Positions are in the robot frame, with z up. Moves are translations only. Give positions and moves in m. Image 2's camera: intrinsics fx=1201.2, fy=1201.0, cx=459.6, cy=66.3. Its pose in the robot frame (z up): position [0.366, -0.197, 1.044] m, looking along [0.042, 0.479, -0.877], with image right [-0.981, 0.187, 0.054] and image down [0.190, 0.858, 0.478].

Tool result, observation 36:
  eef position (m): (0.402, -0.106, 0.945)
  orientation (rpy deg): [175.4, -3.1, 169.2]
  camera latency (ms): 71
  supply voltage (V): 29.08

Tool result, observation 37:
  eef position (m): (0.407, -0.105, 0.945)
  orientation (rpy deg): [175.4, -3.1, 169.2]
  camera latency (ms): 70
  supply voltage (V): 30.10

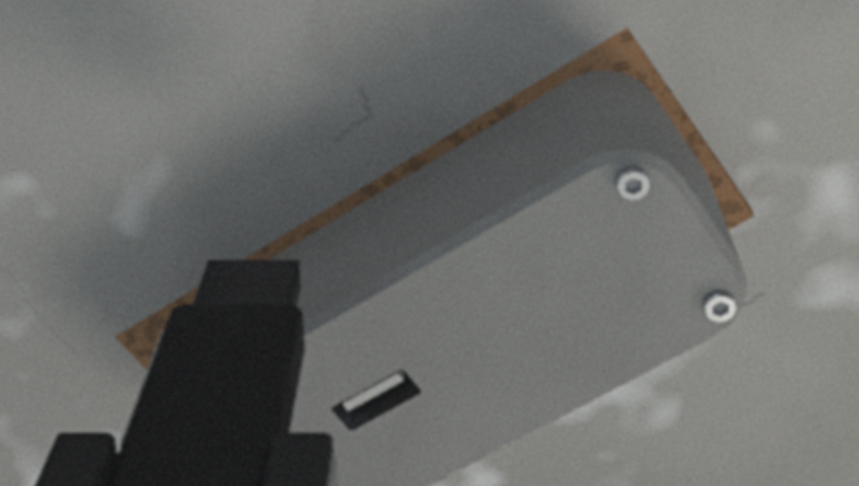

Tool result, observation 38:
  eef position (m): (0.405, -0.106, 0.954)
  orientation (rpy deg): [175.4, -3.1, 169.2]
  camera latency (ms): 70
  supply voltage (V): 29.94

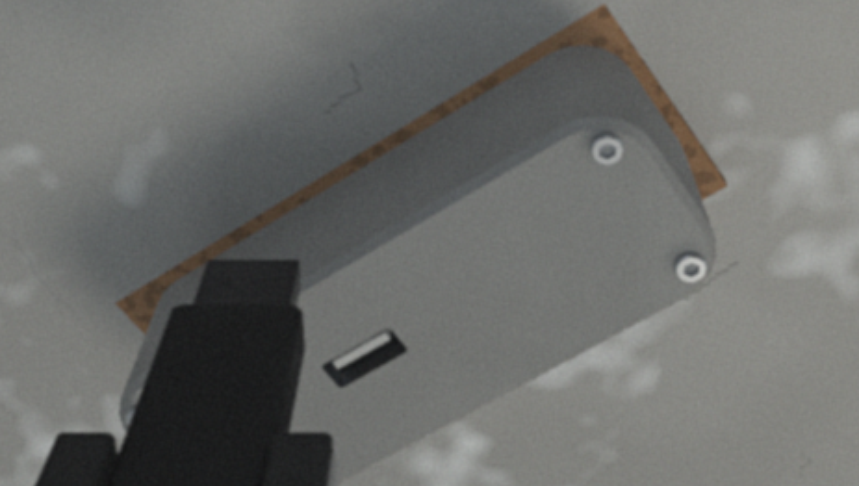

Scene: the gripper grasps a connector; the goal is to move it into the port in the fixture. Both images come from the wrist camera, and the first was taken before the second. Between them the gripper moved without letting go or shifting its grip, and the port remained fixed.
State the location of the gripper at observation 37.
(0.407, -0.105, 0.945)

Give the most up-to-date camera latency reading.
70 ms
